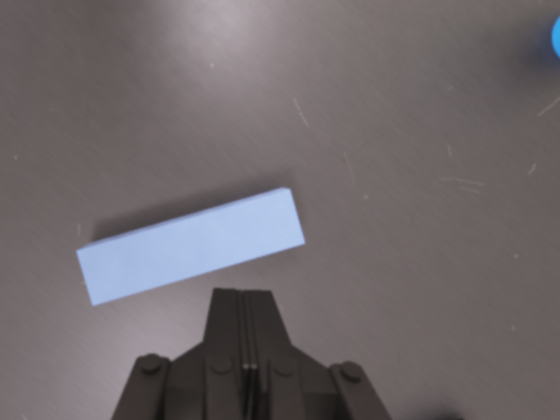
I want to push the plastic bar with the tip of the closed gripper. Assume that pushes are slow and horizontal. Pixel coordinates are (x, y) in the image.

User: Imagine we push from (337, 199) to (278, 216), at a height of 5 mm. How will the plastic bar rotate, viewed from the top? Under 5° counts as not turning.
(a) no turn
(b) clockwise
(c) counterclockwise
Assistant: a
